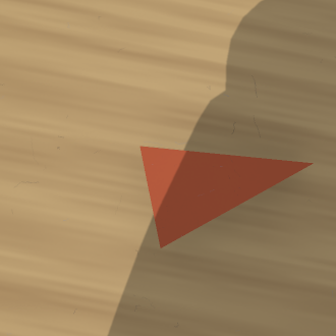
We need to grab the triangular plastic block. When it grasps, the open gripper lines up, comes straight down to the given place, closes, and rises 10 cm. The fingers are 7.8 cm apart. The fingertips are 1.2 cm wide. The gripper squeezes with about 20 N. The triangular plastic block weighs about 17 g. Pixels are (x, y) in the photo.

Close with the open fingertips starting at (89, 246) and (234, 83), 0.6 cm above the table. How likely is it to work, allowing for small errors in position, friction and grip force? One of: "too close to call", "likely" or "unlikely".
too close to call
